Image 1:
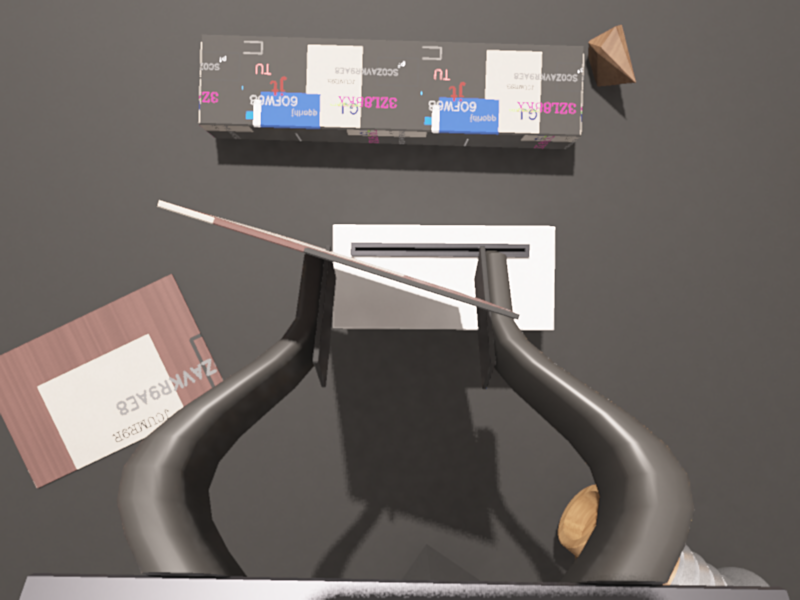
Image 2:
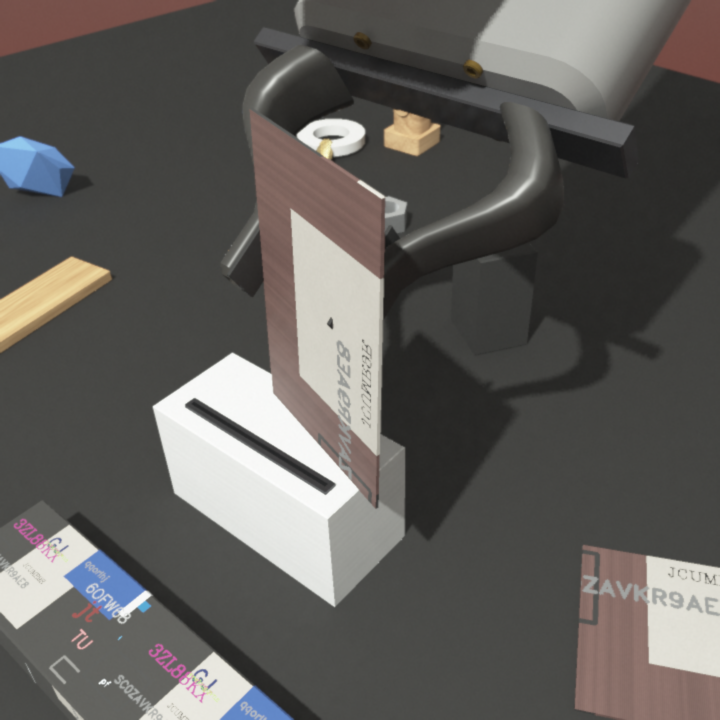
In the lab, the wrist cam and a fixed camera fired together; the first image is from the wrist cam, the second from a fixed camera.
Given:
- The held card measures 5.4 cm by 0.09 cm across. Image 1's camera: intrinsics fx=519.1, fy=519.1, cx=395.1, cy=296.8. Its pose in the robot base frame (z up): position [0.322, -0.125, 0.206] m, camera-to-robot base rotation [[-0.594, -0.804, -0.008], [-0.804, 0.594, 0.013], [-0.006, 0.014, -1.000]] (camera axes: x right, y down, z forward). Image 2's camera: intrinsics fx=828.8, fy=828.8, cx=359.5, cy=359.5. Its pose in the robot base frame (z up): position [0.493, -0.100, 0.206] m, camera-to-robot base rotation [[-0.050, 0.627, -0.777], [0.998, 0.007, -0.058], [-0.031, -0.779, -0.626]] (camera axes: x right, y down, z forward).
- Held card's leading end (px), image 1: (374, 266)
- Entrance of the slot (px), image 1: (440, 249)
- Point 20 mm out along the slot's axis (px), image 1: (445, 243)
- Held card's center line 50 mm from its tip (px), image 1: (360, 263)
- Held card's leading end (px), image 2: (321, 446)
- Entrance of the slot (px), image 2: (255, 441)
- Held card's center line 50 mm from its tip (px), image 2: (315, 292)
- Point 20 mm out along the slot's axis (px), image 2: (247, 388)
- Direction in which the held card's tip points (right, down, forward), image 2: [0.00, 0.79, 0.61]
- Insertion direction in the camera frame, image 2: [0.03, 0.78, 0.63]
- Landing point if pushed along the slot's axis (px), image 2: (322, 462)
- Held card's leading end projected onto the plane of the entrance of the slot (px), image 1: (375, 267)

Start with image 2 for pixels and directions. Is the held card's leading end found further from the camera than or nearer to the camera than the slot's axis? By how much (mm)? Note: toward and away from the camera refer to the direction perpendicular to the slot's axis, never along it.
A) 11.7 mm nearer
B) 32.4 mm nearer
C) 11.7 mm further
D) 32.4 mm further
A

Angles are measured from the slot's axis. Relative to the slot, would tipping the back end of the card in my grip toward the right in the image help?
No

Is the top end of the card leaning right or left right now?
Right

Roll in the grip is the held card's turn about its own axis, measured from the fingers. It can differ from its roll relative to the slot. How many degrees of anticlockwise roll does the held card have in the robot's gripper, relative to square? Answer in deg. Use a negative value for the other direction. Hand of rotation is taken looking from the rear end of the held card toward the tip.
-17.0

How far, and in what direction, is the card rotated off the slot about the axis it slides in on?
17.0 degrees clockwise

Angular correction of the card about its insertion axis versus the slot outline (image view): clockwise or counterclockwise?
counterclockwise

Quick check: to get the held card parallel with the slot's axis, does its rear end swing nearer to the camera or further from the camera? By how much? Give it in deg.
Nearer, 0.9 degrees
